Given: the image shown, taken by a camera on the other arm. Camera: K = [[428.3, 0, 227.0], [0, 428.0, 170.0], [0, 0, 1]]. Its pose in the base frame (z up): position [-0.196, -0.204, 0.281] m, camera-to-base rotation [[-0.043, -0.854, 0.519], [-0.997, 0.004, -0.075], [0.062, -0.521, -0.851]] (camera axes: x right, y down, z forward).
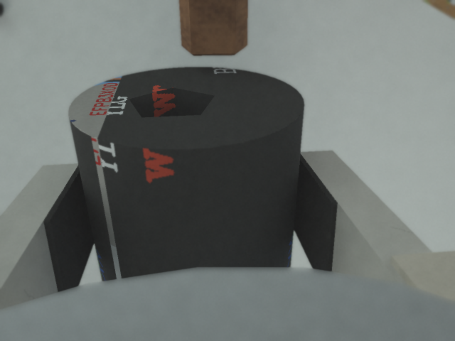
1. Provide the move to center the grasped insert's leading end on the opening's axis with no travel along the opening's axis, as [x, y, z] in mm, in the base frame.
[-25.7, 10.9, 14.0]
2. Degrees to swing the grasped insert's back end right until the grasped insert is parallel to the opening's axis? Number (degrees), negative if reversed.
0
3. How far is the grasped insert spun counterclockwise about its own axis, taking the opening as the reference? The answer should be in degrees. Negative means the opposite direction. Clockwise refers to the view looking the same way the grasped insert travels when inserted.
-5
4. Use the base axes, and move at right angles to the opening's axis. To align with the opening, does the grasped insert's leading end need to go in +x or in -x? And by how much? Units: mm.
26 mm -x
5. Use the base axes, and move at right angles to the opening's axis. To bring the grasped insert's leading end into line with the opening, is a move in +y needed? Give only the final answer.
yes
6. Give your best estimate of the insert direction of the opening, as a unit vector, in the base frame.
[-0.49, -0.04, -0.87]
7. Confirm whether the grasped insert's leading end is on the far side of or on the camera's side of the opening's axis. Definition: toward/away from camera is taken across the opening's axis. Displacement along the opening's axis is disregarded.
far side
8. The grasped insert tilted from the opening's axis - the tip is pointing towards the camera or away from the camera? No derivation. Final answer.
towards
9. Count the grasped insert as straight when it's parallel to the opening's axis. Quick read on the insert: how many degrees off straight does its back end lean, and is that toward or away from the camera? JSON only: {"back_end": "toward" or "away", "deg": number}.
{"back_end": "away", "deg": 2}
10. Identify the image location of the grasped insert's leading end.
[214, 50]
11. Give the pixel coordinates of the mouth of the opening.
[172, 102]
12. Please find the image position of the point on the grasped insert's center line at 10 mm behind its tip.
[213, 12]
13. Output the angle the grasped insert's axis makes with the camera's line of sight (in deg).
79
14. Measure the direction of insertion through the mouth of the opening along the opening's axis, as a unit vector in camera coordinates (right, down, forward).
[0.01, 0.87, 0.49]
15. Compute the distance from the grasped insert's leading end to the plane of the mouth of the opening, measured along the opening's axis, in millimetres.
4
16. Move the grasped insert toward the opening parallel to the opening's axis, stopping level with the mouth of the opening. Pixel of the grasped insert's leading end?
[214, 65]
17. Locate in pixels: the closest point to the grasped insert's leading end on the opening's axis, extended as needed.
[170, 83]
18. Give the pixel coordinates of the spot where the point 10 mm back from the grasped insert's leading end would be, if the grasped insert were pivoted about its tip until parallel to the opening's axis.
[213, 12]
